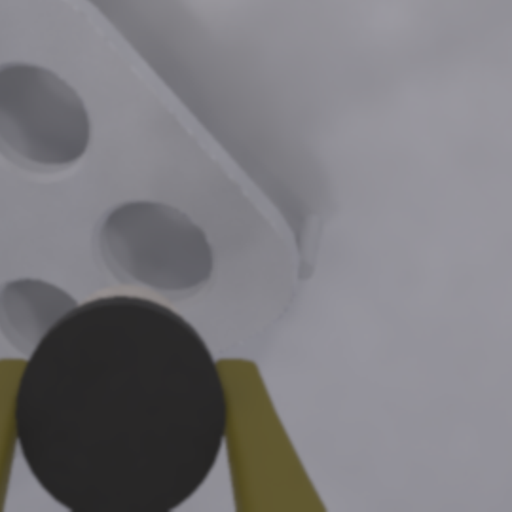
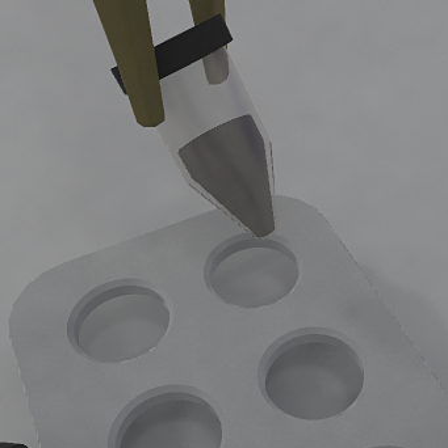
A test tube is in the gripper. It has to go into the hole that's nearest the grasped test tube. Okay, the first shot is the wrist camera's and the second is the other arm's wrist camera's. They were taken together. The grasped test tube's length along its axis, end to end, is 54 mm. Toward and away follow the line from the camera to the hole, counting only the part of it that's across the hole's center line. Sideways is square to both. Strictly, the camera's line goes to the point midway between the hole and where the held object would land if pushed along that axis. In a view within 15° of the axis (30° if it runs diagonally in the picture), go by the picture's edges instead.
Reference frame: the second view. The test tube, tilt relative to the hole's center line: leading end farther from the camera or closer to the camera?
Closer
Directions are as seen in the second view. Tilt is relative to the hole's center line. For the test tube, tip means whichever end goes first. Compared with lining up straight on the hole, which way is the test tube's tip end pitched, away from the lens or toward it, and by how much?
Toward the lens, 29°
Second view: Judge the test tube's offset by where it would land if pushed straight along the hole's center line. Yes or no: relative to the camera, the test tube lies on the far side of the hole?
No
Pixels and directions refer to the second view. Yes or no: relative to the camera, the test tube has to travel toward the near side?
No
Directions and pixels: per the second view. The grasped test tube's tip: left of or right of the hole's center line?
Right
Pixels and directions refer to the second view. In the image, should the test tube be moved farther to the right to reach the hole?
No
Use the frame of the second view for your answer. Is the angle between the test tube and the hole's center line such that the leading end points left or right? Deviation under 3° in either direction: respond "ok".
Right
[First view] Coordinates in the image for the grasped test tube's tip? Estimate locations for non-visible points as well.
[128, 327]
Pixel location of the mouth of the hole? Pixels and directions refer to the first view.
[152, 257]
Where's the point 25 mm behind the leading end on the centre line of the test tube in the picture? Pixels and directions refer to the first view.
[125, 358]
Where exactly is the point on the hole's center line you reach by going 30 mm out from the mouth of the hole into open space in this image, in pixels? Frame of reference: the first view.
[106, 351]
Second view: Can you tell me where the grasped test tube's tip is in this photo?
[267, 234]
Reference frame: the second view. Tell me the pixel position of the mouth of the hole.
[253, 268]
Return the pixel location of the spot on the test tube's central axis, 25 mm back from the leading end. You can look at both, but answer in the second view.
[223, 151]
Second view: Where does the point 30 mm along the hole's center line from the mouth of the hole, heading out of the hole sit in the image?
[241, 193]
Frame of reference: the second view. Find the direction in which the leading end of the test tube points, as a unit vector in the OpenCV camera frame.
[0.41, 0.80, 0.43]
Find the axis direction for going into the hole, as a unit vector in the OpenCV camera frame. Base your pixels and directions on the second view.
[0.01, 0.59, 0.81]
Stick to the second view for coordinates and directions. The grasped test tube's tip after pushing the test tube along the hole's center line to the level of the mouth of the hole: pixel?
[272, 273]
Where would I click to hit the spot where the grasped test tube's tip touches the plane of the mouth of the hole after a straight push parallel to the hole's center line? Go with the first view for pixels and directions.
[151, 278]
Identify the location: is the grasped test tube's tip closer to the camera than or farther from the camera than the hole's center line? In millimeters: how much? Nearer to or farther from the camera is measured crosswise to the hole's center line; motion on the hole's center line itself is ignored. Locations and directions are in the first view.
5.7 mm farther
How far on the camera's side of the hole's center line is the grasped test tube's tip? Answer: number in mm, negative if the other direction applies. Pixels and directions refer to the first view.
-5.7
